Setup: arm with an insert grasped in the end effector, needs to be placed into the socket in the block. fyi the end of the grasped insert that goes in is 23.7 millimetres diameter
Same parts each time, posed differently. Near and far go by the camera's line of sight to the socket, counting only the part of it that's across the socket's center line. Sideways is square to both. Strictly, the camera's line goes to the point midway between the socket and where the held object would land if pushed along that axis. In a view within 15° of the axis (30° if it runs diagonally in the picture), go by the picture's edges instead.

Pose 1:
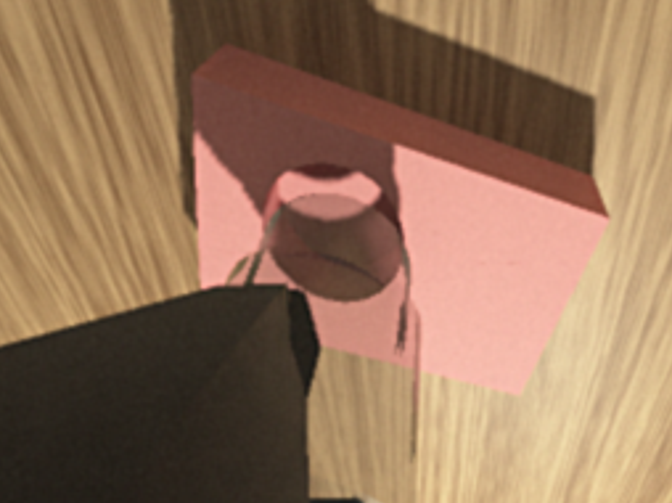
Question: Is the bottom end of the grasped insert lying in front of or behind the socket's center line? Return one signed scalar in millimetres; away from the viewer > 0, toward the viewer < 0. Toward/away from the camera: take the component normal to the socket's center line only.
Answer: -0.9
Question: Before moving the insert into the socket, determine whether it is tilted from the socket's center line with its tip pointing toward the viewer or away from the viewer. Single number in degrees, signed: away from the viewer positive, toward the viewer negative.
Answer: -3
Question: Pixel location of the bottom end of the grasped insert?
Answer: [339, 263]
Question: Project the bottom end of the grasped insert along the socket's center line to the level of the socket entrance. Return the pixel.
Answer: [345, 239]

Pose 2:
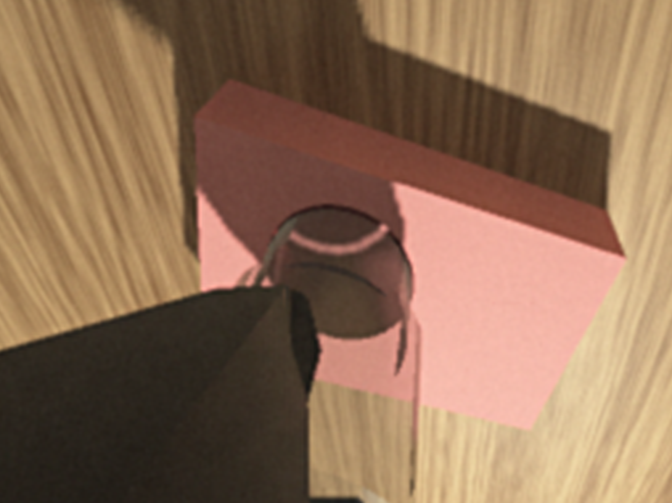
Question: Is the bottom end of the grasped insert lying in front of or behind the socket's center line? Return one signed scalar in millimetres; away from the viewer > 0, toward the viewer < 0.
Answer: -0.1
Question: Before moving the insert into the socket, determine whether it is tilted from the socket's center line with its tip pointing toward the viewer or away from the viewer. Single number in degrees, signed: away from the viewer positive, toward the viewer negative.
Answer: 0
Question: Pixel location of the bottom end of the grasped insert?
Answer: [341, 279]
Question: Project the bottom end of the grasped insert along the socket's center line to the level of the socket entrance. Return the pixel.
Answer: [341, 278]

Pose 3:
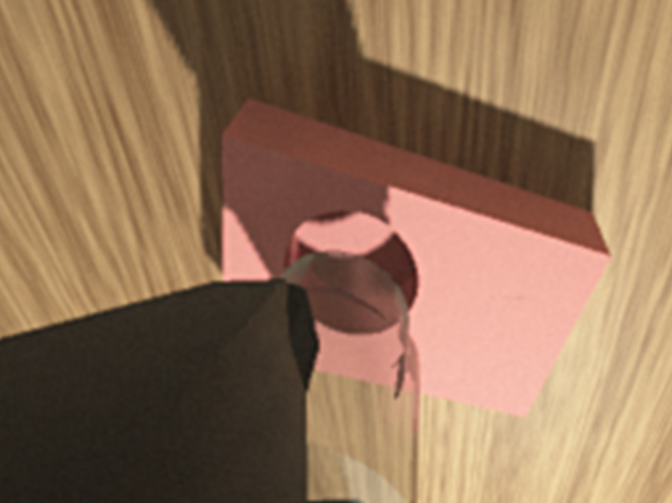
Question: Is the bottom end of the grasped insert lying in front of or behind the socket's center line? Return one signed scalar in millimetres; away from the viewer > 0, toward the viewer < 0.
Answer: +2.7
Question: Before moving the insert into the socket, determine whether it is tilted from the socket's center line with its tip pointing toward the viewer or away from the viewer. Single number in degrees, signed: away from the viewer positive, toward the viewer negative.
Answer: +9
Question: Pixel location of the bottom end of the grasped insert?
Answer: [342, 318]
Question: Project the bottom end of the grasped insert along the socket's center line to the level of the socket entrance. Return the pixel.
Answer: [347, 291]

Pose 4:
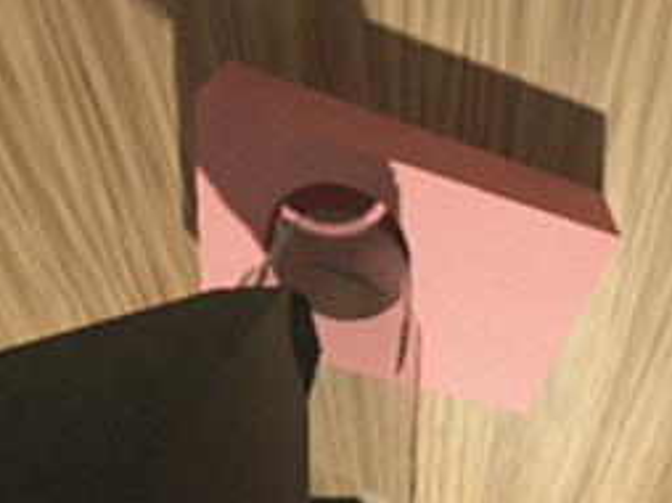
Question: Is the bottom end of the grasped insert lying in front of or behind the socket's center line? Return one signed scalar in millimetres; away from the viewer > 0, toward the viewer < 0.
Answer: +1.3
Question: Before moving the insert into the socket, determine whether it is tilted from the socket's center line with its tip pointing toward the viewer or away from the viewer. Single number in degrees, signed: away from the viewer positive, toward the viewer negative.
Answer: 0
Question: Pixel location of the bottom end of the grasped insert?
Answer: [342, 279]
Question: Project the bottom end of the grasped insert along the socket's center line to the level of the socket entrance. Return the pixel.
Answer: [345, 268]

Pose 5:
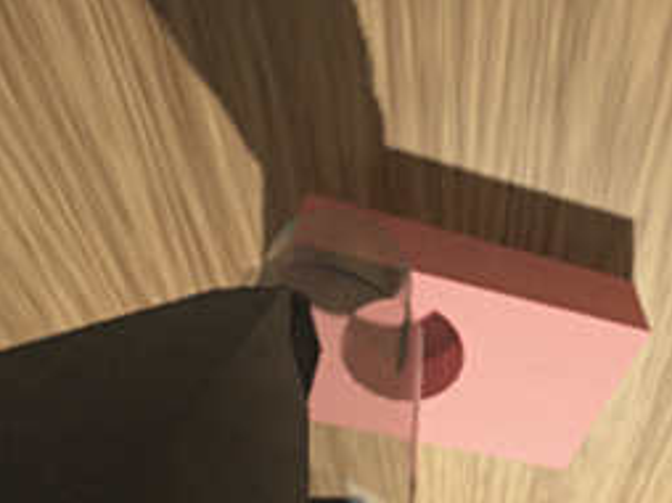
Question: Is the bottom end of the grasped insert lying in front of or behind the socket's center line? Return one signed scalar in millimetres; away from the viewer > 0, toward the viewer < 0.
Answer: -14.3
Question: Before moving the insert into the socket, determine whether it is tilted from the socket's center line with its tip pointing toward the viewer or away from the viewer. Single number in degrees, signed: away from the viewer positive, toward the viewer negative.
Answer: +1
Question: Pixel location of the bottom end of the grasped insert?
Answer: [342, 279]
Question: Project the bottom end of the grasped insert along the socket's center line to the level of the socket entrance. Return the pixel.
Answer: [345, 270]

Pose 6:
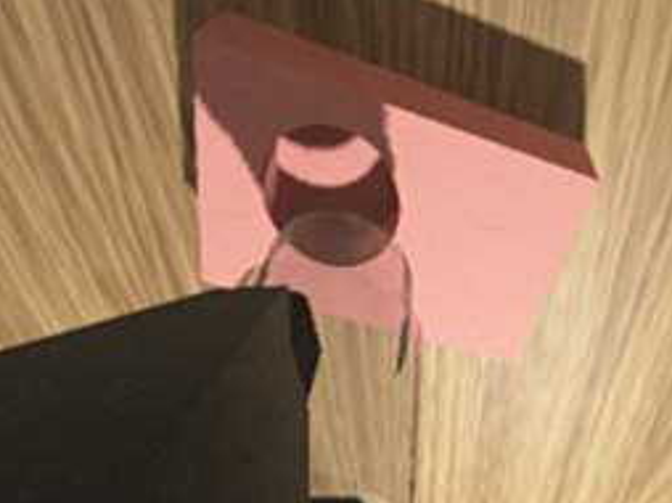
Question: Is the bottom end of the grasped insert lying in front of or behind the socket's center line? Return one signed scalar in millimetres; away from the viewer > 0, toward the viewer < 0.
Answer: +4.1
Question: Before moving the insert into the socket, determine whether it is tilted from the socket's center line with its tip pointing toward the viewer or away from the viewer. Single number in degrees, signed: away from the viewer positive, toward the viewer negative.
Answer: 0
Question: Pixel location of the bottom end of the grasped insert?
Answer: [342, 279]
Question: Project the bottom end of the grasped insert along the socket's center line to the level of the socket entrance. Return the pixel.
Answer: [354, 236]

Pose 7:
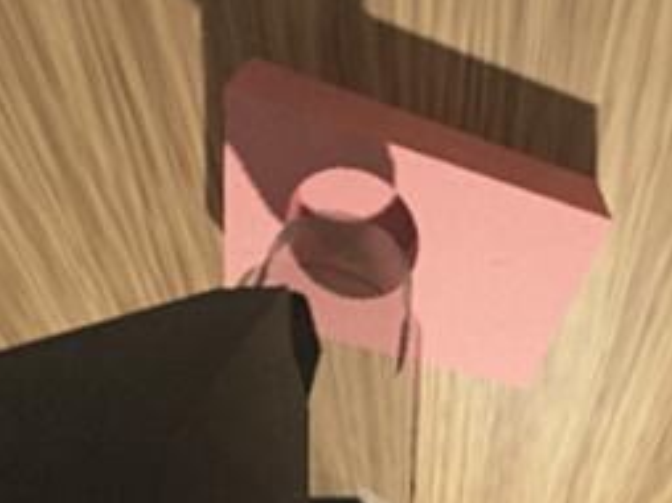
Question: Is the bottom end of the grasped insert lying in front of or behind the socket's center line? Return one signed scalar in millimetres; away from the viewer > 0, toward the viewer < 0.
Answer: 0.0
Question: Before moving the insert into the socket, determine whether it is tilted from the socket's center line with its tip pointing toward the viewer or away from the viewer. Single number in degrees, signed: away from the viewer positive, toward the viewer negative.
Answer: 0
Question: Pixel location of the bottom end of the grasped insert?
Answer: [342, 279]
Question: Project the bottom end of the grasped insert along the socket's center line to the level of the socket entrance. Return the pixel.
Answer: [353, 240]
